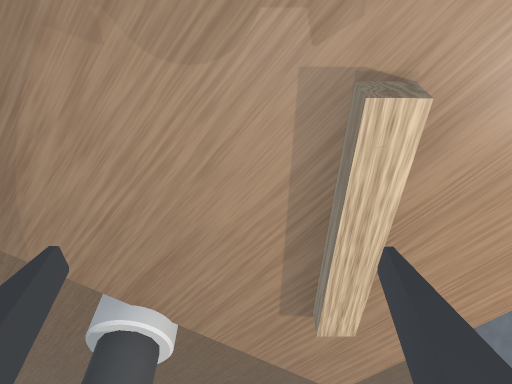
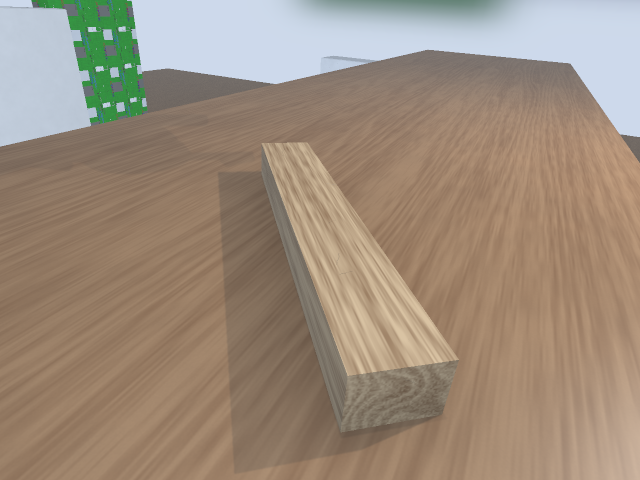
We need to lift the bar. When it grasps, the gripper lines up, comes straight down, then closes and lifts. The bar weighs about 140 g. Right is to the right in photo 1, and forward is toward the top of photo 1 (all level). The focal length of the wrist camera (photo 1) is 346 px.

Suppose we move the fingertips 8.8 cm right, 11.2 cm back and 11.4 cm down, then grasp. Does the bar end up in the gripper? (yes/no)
yes

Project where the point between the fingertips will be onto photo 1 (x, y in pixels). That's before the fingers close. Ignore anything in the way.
(356, 245)
